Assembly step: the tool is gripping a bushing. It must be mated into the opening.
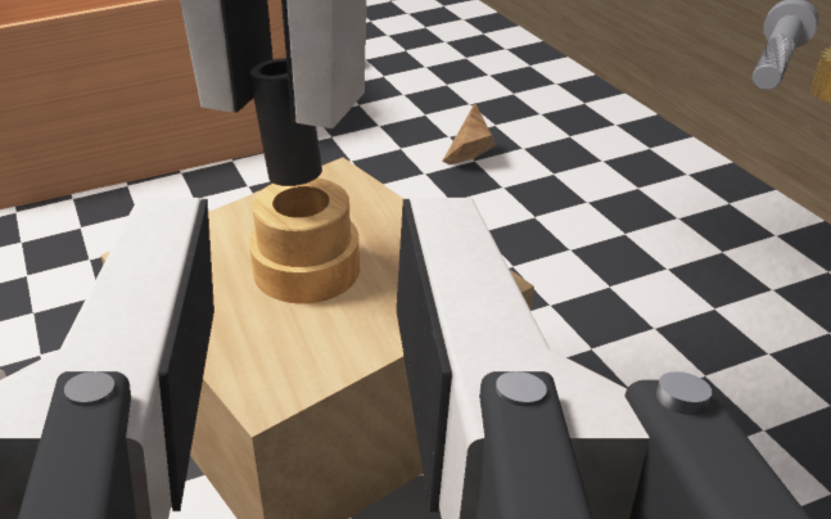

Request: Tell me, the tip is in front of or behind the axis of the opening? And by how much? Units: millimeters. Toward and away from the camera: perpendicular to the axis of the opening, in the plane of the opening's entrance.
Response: 2 mm in front

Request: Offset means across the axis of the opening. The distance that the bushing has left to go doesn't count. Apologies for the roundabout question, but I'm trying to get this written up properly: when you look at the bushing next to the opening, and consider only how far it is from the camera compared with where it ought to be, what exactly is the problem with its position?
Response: It's too close to the camera

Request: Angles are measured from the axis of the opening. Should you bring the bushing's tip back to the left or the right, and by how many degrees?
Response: The left, 4°

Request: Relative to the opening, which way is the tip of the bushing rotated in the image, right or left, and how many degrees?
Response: Right, 4 degrees

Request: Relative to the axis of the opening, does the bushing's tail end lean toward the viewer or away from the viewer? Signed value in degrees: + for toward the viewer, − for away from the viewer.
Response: -4

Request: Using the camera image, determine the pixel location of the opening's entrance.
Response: (300, 201)

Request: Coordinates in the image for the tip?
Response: (295, 173)

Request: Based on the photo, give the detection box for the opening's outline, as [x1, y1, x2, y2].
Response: [272, 186, 329, 217]

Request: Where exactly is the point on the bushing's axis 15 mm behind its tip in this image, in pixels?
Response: (286, 117)

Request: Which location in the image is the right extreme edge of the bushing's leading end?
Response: (322, 169)

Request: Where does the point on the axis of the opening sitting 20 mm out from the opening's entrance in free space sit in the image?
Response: (295, 131)

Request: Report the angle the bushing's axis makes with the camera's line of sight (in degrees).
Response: 63

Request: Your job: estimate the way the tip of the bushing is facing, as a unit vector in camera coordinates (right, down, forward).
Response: [0.14, 0.84, 0.53]

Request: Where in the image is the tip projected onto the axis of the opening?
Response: (298, 169)

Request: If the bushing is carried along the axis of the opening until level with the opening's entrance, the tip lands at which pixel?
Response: (297, 205)
